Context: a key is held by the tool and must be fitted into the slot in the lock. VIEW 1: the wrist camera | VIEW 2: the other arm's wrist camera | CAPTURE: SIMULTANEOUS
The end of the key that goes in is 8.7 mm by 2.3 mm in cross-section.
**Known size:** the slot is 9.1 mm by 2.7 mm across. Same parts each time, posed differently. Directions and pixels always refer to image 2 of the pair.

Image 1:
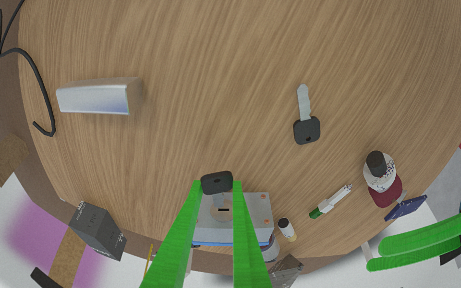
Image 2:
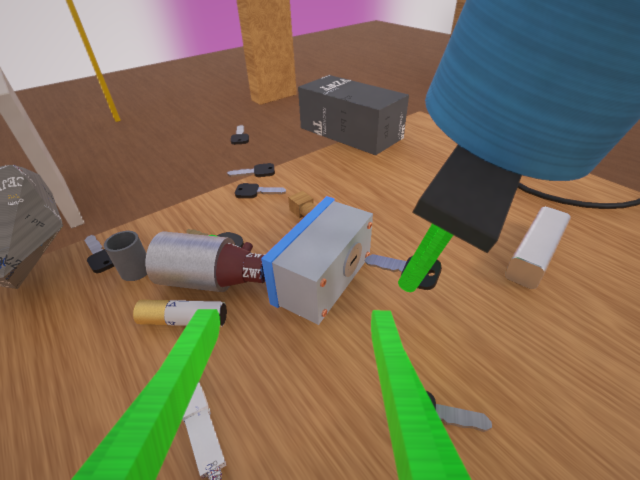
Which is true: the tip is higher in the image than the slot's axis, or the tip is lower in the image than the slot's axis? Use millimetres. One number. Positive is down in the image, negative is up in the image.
-2.7
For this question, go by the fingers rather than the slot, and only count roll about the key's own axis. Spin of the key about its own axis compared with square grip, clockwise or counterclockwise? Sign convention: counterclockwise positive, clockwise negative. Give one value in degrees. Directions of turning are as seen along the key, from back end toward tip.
+15
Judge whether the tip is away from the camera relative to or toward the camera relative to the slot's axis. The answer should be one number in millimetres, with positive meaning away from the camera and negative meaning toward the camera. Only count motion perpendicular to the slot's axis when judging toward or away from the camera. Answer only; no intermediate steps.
+1.1
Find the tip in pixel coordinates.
(365, 259)
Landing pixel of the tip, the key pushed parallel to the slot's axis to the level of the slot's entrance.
(355, 256)

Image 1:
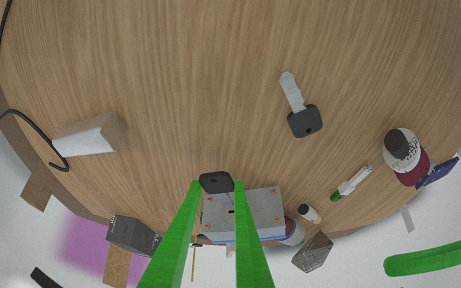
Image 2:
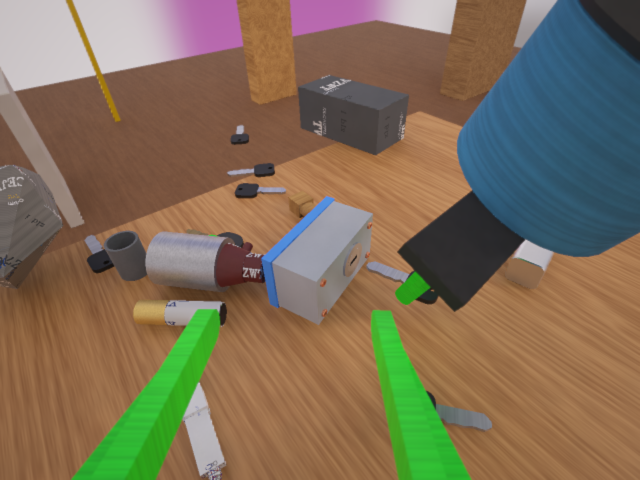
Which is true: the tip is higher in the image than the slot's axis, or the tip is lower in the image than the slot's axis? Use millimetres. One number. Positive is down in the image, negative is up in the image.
+0.1
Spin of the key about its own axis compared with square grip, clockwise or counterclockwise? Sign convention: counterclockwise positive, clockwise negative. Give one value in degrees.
0
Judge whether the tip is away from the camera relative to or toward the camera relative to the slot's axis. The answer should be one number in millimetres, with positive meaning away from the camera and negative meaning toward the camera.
0.0
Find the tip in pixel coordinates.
(367, 265)
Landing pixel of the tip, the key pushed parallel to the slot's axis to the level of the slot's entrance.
(353, 260)

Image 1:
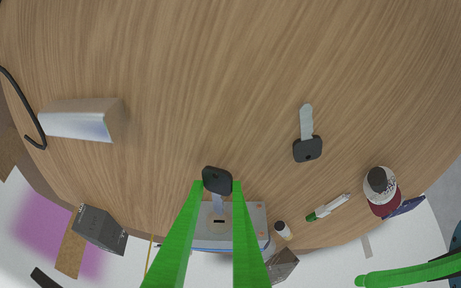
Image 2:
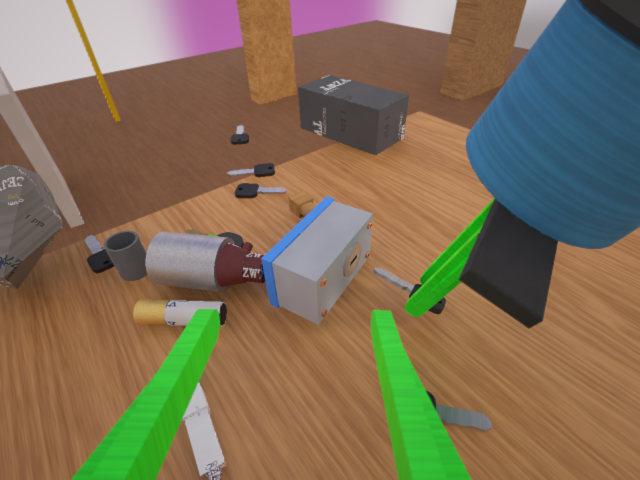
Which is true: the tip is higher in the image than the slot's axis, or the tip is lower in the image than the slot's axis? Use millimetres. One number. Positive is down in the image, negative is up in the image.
+1.0
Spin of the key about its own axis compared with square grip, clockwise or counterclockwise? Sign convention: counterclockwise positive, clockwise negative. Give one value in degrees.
-23
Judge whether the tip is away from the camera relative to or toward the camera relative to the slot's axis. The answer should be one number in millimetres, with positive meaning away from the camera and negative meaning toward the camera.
-0.9
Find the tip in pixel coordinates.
(373, 269)
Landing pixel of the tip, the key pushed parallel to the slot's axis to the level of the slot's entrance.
(352, 261)

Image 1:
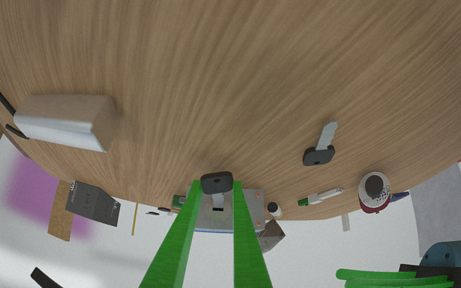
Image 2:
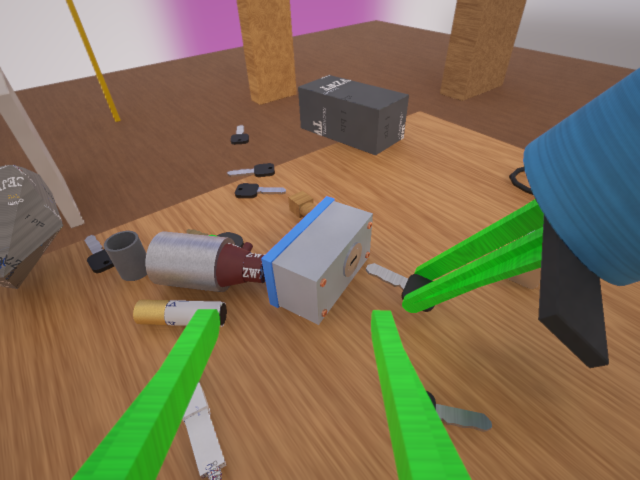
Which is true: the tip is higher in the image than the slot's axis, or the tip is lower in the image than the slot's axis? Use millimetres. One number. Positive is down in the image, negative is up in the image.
+1.4
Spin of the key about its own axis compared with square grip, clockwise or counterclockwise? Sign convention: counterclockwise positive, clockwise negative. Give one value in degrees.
+11
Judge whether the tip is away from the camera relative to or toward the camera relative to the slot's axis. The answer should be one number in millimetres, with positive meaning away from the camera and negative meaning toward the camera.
-0.3
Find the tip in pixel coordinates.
(366, 267)
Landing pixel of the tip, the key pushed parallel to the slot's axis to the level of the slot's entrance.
(352, 262)

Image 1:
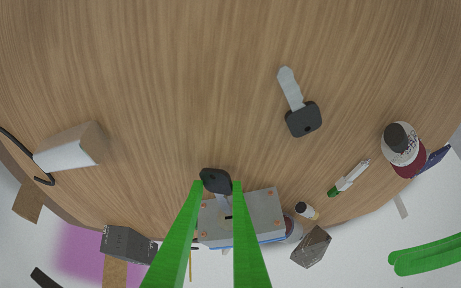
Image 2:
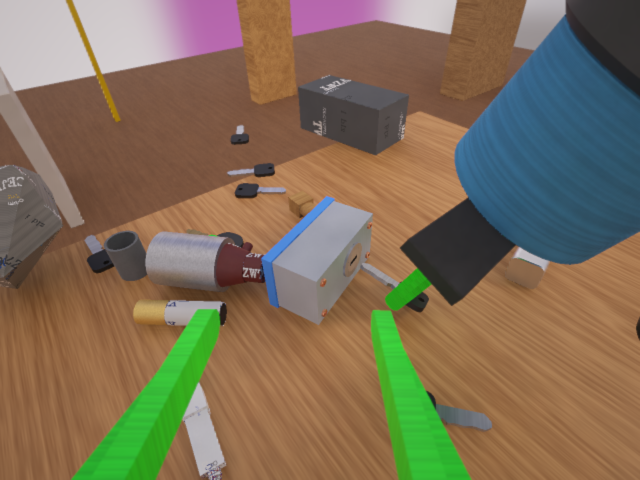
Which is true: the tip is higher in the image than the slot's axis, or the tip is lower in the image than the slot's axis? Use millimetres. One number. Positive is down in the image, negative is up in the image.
+1.1
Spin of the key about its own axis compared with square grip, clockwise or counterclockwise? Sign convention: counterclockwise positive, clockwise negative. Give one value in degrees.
-20
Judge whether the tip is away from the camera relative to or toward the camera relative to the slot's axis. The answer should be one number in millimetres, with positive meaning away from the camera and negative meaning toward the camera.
+1.1
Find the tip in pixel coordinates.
(361, 264)
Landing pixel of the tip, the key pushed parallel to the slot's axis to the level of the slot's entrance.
(353, 261)
